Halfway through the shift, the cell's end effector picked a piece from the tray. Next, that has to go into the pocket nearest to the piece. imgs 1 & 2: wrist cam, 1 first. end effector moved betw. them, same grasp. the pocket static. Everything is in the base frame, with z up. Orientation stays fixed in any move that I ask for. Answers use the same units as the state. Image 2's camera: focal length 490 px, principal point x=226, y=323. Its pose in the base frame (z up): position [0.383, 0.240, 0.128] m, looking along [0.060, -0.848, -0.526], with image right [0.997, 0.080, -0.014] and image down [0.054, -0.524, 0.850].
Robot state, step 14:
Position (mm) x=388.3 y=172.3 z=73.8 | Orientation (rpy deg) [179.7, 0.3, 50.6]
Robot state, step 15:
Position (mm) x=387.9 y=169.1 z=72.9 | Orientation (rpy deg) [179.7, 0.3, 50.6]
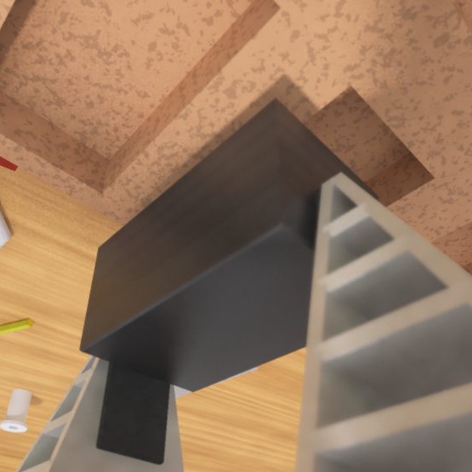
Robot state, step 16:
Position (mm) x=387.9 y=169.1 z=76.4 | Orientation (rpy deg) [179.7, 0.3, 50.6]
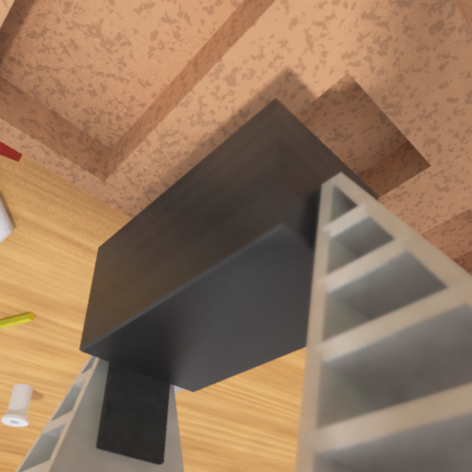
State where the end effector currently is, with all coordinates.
x=387.9 y=169.1 z=76.4
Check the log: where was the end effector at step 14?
x=388.3 y=172.3 z=73.8
